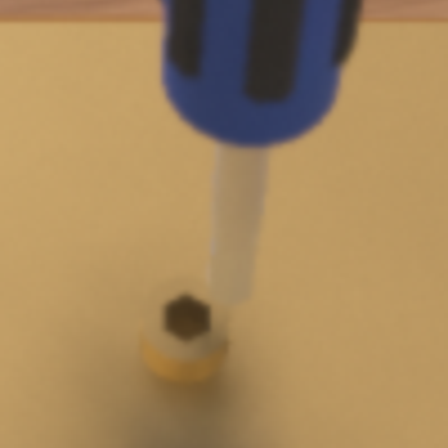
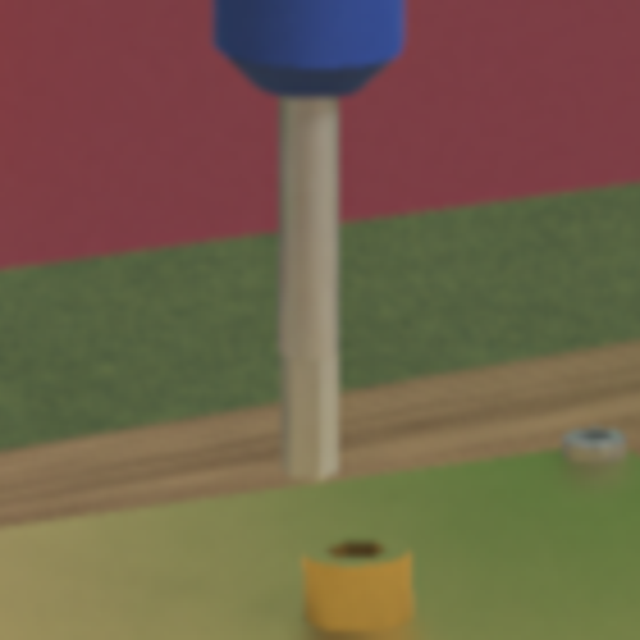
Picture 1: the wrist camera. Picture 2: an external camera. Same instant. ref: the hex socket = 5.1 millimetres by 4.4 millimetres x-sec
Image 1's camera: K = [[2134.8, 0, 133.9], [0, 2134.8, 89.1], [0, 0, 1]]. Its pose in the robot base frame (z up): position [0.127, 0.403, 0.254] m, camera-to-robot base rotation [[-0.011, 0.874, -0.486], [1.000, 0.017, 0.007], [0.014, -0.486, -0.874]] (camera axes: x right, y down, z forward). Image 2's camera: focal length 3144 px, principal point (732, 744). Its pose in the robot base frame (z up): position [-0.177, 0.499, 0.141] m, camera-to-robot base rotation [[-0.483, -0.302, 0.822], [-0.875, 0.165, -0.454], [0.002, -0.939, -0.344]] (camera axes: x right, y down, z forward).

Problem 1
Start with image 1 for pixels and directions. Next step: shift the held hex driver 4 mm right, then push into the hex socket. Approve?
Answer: No. That move goes the wrong way. Swing the held hex driver's back end 6 deg closer to the camera, pivoting on its tip. Shift the held hex driver 4 mm left. Then slide it straight in.
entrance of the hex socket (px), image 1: (186, 317)
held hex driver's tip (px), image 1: (229, 287)
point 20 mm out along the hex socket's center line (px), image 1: (194, 225)
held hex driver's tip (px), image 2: (309, 473)
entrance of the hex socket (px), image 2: (356, 550)
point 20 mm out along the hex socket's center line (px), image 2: (346, 302)
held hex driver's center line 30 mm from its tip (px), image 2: (308, 93)
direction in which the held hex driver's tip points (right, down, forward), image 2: [-0.05, 0.90, 0.42]
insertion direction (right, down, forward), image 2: [0.00, 0.94, 0.34]
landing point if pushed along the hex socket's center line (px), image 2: (313, 557)
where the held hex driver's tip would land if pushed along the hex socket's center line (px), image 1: (225, 317)

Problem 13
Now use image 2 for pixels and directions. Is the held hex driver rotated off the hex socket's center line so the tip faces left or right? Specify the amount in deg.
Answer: left, 2 deg

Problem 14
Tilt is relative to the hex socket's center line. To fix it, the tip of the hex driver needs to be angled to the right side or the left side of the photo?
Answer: It needs to be angled to the right side.
